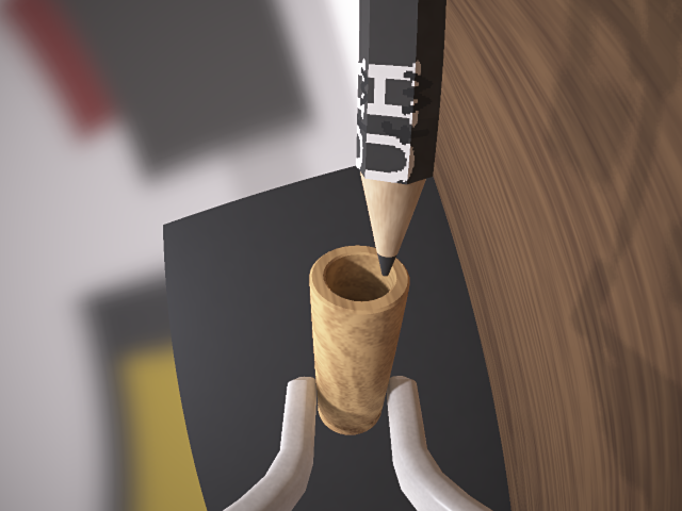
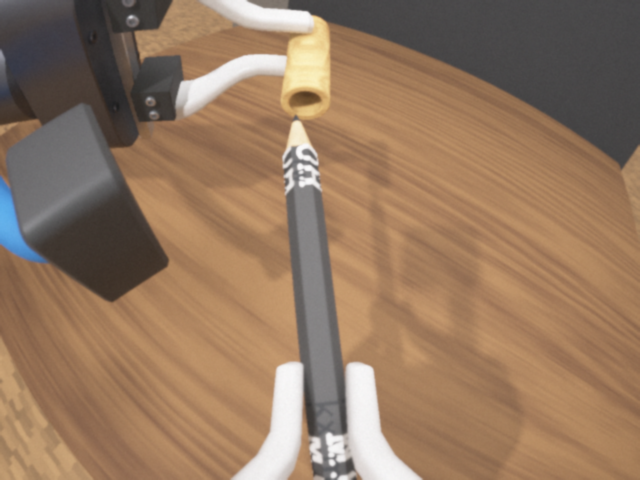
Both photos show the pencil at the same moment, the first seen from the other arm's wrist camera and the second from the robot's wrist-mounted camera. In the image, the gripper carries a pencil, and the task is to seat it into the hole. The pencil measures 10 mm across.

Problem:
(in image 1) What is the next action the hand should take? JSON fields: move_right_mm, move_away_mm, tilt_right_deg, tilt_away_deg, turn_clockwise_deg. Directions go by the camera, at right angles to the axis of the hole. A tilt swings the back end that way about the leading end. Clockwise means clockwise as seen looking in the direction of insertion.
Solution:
{"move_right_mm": -3.8, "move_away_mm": 2.0, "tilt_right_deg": 1, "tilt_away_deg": -7, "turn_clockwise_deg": 0}

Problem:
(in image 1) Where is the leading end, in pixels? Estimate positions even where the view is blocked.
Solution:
(385, 274)

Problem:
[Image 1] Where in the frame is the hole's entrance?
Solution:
(360, 274)

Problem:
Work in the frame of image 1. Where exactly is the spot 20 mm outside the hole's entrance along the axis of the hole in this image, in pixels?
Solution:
(367, 154)

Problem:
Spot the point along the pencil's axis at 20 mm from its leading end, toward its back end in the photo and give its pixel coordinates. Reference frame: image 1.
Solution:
(395, 139)

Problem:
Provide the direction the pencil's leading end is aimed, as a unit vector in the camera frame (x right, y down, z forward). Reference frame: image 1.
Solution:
[-0.01, 0.85, 0.53]

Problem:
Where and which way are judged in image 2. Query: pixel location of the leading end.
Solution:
(295, 115)

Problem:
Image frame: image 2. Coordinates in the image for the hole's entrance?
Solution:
(305, 103)

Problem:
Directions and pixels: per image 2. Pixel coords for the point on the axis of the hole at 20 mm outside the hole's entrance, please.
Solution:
(303, 152)

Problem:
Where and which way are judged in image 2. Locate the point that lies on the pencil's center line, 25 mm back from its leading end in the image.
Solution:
(302, 179)

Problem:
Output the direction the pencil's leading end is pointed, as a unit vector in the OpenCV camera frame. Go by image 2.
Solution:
[-0.11, -0.92, 0.38]

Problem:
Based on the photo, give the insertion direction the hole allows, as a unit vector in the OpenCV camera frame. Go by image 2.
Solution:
[0.01, -0.92, 0.39]

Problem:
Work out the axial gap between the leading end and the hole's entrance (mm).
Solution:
2.4

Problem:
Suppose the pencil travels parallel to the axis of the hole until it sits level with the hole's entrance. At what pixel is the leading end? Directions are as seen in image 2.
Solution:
(296, 110)

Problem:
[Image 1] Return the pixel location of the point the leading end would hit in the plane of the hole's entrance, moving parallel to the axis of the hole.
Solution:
(383, 286)

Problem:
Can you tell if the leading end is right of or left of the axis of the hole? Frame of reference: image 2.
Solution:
left

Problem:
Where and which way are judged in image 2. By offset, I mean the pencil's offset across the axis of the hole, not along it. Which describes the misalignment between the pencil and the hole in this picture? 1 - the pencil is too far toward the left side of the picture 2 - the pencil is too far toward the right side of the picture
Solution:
1
